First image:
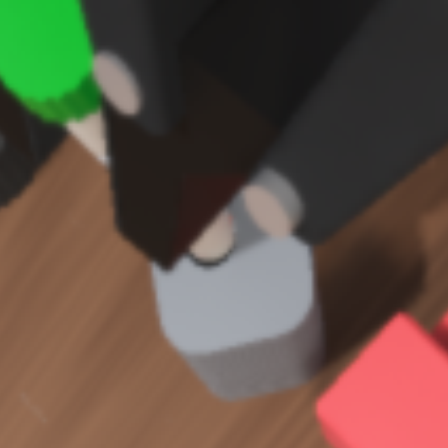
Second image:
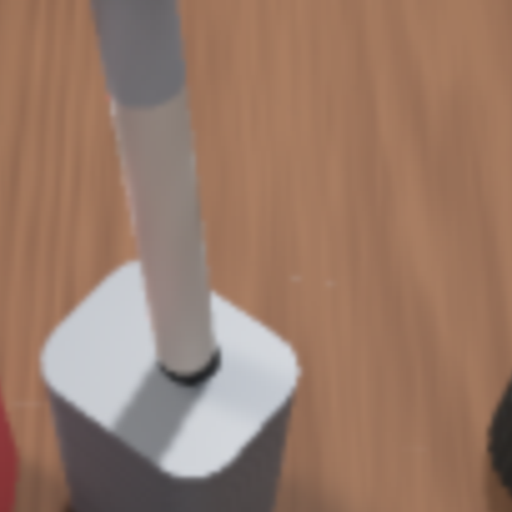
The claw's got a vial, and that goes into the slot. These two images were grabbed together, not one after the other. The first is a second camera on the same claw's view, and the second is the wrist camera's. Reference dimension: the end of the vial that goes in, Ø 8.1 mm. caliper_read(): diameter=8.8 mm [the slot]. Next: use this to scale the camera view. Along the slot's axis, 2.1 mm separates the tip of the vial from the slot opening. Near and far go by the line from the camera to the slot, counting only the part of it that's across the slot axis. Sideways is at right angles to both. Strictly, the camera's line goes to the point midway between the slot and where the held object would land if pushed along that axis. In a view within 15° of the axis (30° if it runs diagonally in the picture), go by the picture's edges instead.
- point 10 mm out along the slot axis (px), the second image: [190, 313]
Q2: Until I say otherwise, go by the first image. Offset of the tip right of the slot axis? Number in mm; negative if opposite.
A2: 1
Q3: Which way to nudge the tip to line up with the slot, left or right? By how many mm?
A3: left, 1 mm
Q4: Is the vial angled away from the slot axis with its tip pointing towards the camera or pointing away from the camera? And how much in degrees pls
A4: away, 8 degrees
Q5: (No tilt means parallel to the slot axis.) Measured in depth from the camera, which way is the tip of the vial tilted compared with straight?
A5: Away from the camera
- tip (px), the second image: [186, 352]
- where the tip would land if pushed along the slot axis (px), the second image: [186, 360]
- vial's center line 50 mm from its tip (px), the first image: [142, 147]
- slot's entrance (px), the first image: [209, 238]
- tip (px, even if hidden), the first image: [211, 233]
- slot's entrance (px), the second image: [189, 357]
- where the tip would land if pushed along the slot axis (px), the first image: [213, 238]
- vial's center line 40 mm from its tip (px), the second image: [148, 97]
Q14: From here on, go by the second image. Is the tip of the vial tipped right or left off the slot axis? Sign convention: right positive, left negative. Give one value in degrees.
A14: 6
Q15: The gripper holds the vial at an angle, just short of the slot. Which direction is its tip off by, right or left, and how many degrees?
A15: Right, 6 degrees
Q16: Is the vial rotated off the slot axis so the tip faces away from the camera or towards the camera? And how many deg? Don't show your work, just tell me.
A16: towards, 6 degrees
